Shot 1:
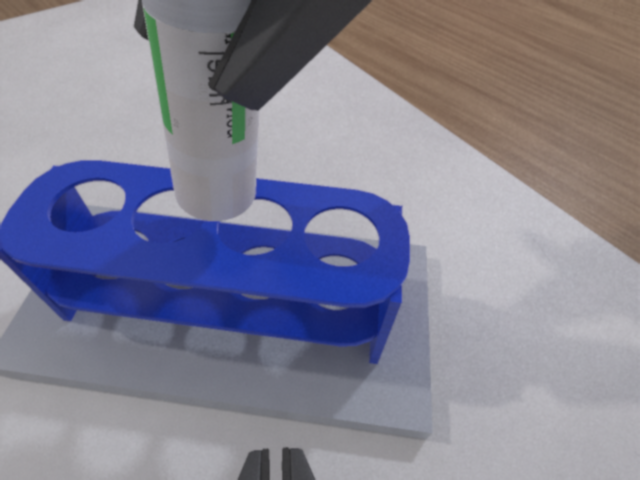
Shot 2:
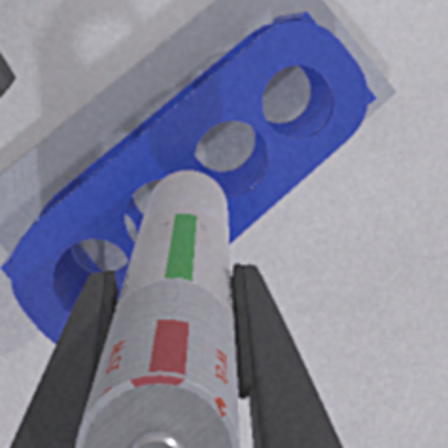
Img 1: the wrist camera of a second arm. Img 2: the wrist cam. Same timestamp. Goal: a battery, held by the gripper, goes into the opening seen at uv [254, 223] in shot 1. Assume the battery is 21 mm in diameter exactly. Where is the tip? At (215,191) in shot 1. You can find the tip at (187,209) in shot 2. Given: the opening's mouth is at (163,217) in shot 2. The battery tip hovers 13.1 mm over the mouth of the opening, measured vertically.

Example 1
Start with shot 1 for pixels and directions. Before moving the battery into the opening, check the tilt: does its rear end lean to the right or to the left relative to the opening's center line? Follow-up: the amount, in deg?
right, 7.0°

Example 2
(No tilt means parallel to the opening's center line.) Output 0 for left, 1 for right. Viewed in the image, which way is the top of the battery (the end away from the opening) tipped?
1

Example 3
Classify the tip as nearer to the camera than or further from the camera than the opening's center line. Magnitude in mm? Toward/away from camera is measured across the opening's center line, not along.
further, 2.6 mm

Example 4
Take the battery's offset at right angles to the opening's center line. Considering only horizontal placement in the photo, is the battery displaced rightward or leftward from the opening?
It's displaced leftward.

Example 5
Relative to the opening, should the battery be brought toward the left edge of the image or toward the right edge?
It should be brought toward the right edge.

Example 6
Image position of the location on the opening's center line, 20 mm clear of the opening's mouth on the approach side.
(247,174)

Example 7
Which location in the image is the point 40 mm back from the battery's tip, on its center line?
(207,50)

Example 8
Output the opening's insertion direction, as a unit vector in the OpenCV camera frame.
[-0.03, 0.61, 0.79]

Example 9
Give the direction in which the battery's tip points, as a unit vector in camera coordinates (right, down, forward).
[-0.15, 0.61, 0.78]

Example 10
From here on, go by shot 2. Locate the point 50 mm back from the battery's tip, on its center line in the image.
(171,344)

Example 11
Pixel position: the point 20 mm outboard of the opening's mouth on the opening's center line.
(161,246)

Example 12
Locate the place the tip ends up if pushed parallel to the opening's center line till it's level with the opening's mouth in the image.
(186,193)

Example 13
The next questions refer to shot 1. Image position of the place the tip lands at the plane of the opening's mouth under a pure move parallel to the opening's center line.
(223,222)

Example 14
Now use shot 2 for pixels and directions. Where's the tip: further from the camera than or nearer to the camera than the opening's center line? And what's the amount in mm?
nearer, 6.5 mm

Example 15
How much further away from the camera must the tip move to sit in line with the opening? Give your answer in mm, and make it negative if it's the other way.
+6.5
